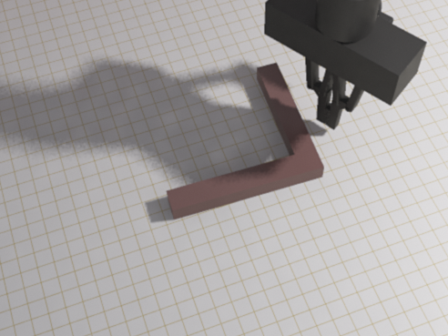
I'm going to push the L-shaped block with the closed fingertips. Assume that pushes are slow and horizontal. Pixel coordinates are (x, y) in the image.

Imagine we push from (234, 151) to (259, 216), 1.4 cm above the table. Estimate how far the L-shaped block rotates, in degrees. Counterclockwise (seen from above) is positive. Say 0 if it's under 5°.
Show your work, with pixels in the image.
In the image, it goes mostly down.
The center of mass is at (263, 151).
The push's line passes left of the center of mass.
Pushing down, left of the center of mass, turns it counterclockwise.
Answer: 23
